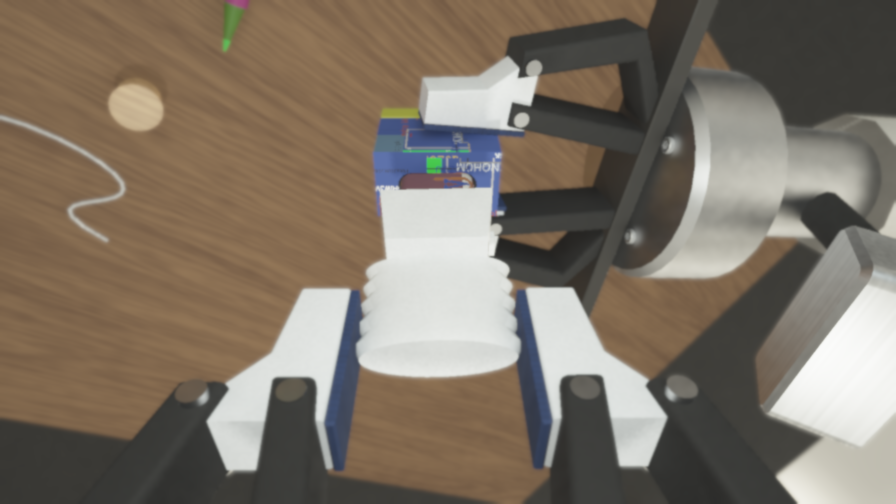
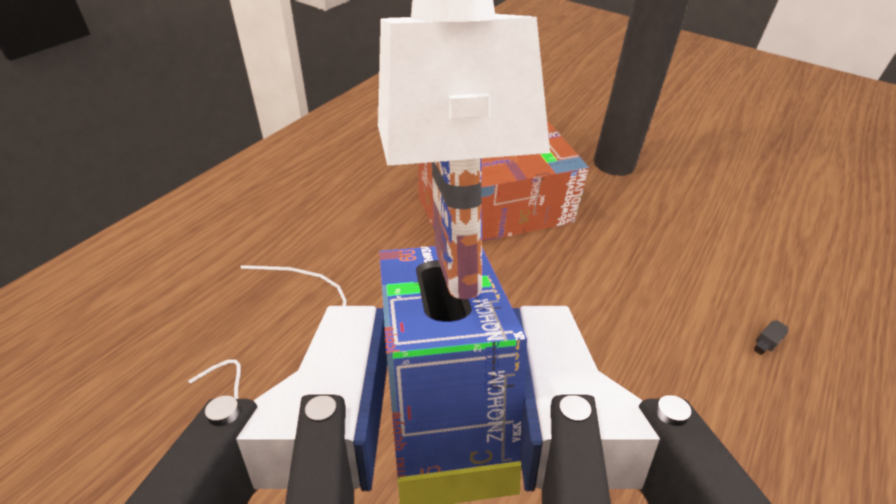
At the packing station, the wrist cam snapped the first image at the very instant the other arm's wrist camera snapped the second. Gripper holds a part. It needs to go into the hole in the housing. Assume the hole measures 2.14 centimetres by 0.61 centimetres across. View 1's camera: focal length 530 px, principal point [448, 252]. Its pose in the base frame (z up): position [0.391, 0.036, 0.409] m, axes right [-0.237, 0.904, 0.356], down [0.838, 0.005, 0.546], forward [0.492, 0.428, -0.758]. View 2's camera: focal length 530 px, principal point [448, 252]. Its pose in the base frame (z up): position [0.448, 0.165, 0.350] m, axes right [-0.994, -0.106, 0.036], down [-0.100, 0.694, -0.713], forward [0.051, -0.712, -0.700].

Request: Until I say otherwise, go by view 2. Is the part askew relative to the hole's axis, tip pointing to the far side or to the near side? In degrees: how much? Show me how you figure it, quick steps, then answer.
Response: Tip at [457, 271]
30 mm back along its center line: [452, 101]
If it were straight, that would be at [454, 101]
The difference has a component of 0.2 px to the near side
At about 1.04 px/mm, that's 0.2 / 1.04 = 0.2 mm
Its back end leans asin(0.2 / 30) = 0° that way
Final answer: 0 degrees
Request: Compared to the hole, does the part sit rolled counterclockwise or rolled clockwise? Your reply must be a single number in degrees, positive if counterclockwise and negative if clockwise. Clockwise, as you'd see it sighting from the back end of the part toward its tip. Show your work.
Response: Across its tip, its midline runs from [443, 273] to [471, 270]
Matched to the hole, that would run from [442, 273] to [471, 270]
So it's rolled about 1° counterclockwise
Final answer: 1
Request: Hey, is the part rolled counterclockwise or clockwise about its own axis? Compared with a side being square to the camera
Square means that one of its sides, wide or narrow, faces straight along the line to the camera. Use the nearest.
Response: counterclockwise
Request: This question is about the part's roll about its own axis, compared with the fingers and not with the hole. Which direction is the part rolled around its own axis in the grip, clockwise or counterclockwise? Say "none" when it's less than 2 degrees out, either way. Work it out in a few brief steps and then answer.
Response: Across its tip, its midline runs from [443, 273] to [471, 270]
Square in the fingers, that would run from [442, 273] to [471, 270]
So it's rolled about 1° counterclockwise
Final answer: none
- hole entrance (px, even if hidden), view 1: [437, 185]
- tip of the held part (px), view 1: [436, 181]
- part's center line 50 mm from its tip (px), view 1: [438, 295]
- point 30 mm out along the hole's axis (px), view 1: [437, 243]
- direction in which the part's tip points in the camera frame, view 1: [-0.02, -0.60, 0.80]
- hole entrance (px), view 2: [441, 287]
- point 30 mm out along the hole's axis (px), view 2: [436, 121]
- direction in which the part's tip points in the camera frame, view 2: [0.03, 0.90, 0.43]
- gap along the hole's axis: 2.9 mm
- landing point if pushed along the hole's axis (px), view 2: [457, 285]
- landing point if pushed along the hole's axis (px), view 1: [436, 176]
